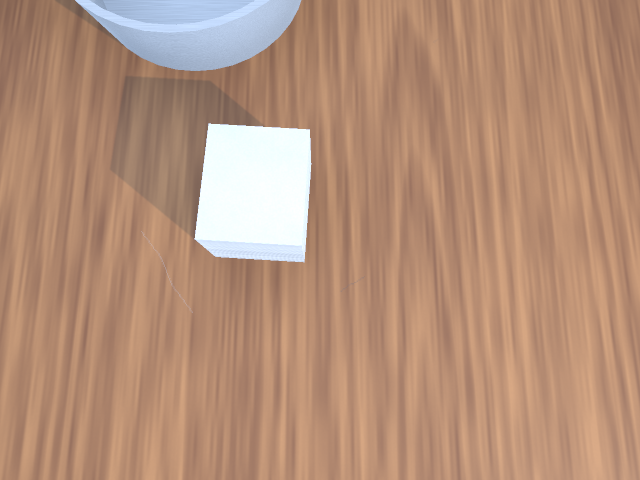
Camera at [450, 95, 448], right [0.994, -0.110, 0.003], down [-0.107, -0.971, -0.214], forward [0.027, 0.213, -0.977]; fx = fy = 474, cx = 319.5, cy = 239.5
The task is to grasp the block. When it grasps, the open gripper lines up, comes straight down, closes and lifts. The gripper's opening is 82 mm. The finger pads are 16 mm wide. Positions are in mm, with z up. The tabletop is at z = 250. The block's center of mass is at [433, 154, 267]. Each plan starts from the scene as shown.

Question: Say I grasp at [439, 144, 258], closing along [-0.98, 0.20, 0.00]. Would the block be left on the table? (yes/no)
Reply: no

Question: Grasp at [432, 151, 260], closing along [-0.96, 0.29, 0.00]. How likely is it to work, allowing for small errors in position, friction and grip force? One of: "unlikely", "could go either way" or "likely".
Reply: likely

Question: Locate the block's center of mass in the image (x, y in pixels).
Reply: [259, 197]

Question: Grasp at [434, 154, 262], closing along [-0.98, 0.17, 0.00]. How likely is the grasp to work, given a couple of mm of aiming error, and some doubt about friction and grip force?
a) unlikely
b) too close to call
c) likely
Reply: c

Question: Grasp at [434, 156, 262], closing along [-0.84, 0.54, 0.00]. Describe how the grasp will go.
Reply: It's held firmly, and lifts cleanly.

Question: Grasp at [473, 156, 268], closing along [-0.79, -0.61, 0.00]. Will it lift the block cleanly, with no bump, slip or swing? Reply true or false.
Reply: false

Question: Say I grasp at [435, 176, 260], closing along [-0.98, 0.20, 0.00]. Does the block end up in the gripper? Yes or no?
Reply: Yes

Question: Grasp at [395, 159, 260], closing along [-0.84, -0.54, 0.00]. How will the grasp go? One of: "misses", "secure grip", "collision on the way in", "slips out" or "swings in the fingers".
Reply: collision on the way in

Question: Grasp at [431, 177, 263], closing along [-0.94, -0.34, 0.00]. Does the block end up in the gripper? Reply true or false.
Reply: false

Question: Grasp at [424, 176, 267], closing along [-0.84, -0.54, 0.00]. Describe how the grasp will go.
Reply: It slips out as the fingers close.

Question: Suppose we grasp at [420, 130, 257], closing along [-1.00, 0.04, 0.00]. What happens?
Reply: It slips out as the fingers close.

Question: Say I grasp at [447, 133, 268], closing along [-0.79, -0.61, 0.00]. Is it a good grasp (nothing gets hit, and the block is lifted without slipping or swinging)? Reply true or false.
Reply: false
